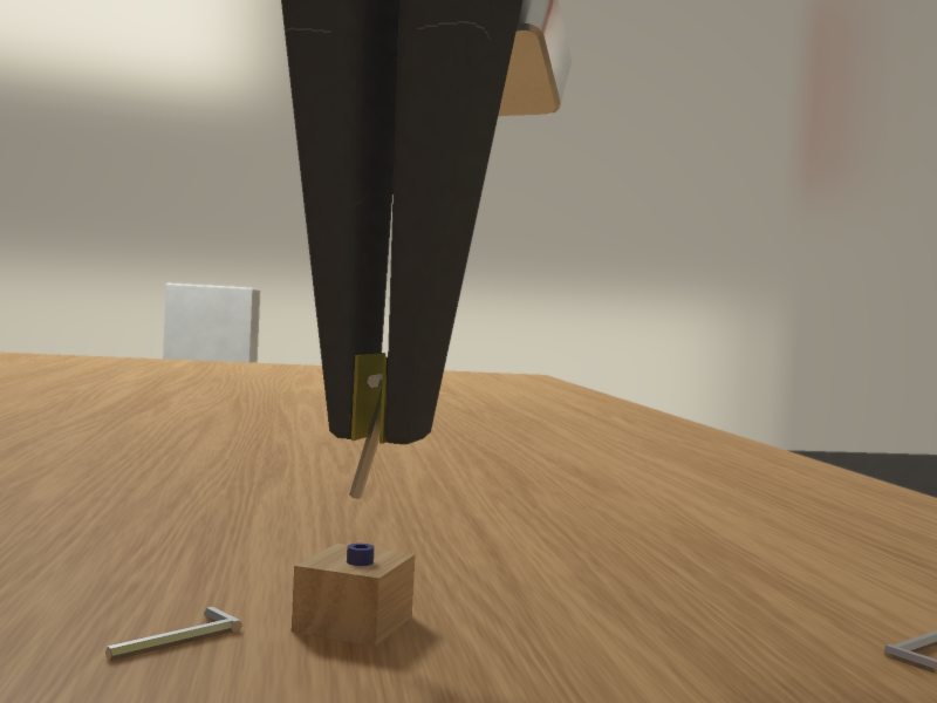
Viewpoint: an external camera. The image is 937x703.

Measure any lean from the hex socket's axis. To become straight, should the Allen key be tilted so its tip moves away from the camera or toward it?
It should be tilted so its tip moves toward the camera.
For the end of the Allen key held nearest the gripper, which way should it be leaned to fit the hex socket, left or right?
left
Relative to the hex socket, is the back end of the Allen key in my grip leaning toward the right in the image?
Yes
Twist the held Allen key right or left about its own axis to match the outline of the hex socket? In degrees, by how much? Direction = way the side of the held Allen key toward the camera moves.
Unclear from this view: somewhere between 26° left and 16° right. A closer look or another angle would help.
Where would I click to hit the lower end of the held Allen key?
[355, 497]
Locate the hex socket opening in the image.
[360, 546]
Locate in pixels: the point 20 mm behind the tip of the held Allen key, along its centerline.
[378, 419]
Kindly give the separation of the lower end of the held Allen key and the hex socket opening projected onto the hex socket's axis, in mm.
12.0 mm
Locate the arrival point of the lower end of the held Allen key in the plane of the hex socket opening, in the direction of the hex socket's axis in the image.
[352, 546]
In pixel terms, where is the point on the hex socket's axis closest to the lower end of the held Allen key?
[363, 497]
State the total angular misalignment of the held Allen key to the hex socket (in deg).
15°
